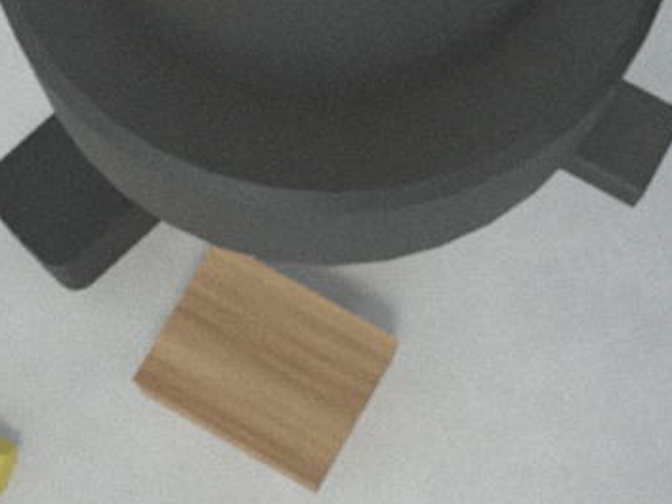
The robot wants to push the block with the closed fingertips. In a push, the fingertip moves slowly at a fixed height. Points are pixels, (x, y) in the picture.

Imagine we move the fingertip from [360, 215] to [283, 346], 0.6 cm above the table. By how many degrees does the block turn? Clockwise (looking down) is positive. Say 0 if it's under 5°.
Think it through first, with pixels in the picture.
In the picture, it goes mostly down.
The center of mass is at [267, 369].
The push's line passes through the center of mass.
Pushing down, through the center of mass, slides it with almost no turn.
Answer: 0
